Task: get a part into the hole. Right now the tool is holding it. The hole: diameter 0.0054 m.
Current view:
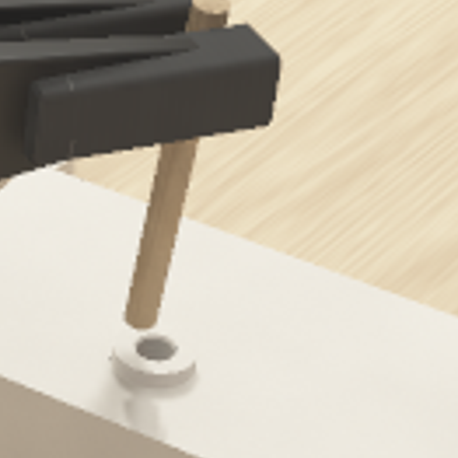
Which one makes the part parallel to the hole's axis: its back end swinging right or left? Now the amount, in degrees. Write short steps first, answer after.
Tip at [140, 319]
30 mm back along its center line: [181, 136]
If it were straight, that would be at [167, 126]
The difference has a component of 15.7 px right
At about 7.89 px/mm, that's 15.7 / 7.89 = 2.0 mm
Its back end leans asin(2.0 / 30) = 4° that way, so its tip points left
=> 4° left
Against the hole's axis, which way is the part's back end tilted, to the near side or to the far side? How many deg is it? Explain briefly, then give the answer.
If it were straight, the part would be seen about 55° from end-on
It's seen about 52° from end-on
Its back end leans 55 - 52 = 3° to the near side, so its tip points to the far side
=> 3° to the near side
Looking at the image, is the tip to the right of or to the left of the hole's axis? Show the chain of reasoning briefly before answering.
Tip at [140, 319], hole at [155, 347]
Gap along the axis ≈ 5.7 mm
Pushed straight in, it lands at [135, 352]
Its miss has a component of 19.1 px left
Scale that way ≈ 7.18 px/mm
Offset = 19.1 / 7.18 = 2.7 mm
=> left
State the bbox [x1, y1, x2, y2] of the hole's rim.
[136, 336, 174, 359]
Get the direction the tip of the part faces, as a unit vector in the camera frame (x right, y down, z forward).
[-0.10, 0.66, 0.74]
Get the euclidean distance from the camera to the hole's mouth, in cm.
29.7 cm
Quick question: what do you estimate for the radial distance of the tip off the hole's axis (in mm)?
3.2
